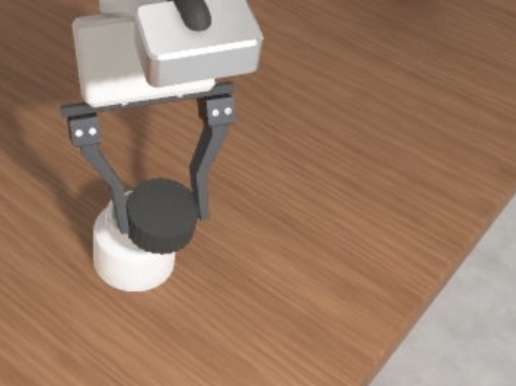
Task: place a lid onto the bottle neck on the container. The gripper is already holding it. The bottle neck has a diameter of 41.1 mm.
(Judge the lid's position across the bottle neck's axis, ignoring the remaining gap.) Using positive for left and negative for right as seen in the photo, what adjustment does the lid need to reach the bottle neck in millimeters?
+15.7 mm
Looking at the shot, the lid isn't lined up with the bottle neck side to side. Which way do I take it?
Left
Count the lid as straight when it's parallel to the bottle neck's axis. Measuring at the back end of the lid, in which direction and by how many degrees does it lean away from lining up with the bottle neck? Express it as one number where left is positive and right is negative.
-4°
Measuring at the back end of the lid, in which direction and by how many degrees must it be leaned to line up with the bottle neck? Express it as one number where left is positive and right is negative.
+4°
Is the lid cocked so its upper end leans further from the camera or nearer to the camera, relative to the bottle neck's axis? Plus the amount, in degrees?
Nearer, 8°
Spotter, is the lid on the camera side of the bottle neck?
Yes
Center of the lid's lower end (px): (159, 224)
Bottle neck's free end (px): (136, 211)
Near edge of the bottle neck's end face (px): (134, 233)
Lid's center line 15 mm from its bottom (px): (162, 211)
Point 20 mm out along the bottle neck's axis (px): (137, 190)
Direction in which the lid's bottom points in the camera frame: [-0.11, 0.67, 0.73]
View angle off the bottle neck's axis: 43°
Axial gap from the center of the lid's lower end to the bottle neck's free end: 14.9 mm
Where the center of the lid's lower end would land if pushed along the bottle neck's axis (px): (158, 240)
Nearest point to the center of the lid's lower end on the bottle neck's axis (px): (137, 196)
